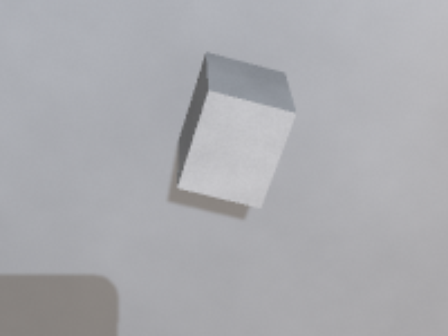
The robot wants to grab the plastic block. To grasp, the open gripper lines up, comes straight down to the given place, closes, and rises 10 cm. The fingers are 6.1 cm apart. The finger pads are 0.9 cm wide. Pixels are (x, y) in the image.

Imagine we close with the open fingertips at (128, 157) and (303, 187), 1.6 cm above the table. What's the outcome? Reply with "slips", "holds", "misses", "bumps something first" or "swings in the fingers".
holds
